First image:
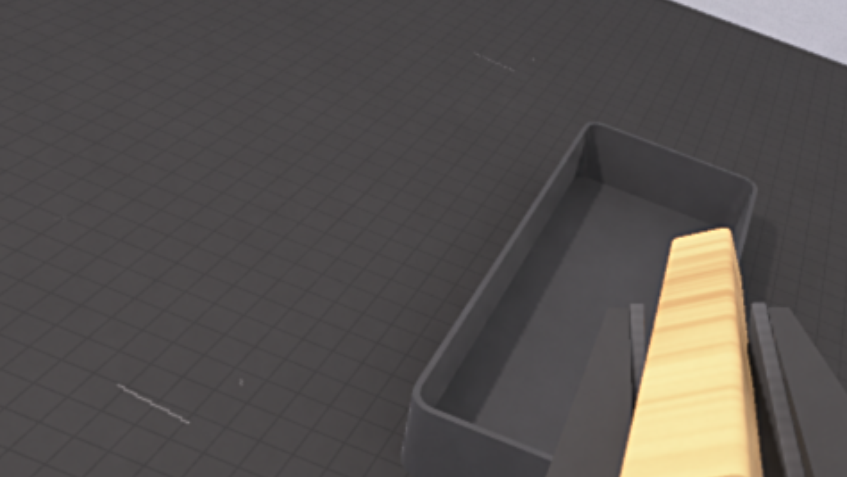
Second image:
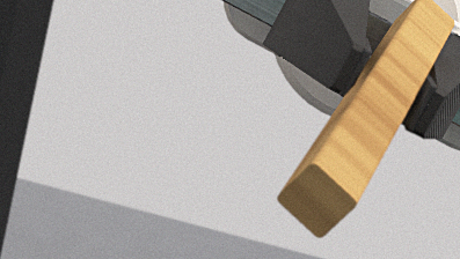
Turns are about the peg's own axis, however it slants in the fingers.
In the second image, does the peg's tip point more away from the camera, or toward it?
Toward
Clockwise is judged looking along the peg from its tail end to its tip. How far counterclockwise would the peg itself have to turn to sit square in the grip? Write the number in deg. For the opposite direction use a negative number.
-14
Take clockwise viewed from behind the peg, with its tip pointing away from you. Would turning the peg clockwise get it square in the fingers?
Yes
